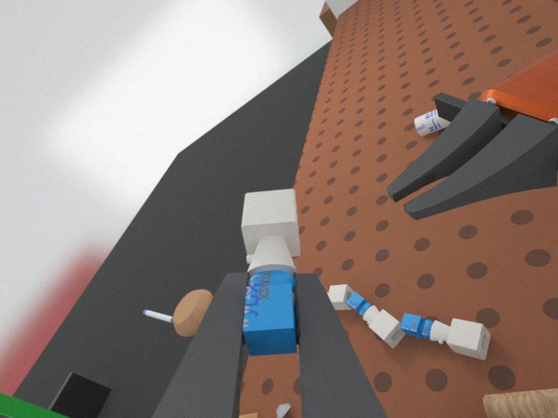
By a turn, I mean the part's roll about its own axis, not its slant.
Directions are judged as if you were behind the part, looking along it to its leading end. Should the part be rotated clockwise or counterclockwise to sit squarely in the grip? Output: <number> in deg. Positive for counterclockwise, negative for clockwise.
-7
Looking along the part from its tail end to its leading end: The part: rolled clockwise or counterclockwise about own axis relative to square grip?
Counterclockwise
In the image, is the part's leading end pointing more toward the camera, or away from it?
Away
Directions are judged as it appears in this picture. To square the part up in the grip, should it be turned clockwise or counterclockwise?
Clockwise
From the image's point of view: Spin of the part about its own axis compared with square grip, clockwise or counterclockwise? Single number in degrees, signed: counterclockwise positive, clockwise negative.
7
